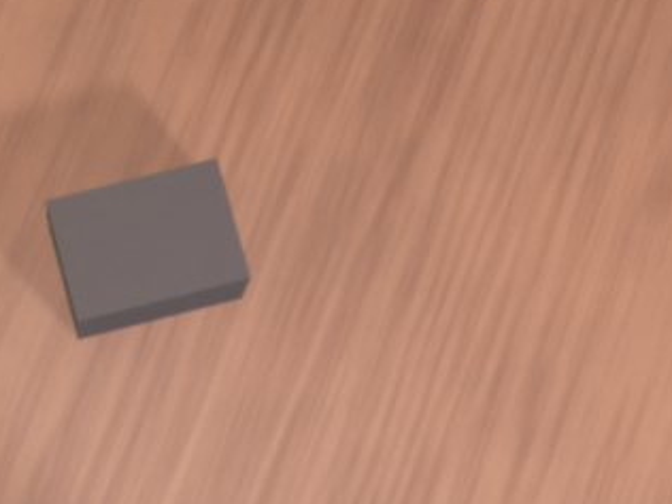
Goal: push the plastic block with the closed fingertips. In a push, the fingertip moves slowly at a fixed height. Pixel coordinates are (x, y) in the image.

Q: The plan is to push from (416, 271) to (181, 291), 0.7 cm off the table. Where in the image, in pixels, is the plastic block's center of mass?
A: (146, 250)

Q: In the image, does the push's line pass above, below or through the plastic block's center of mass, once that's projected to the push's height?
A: Below it

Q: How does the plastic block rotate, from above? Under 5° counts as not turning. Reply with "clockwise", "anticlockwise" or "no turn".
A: clockwise
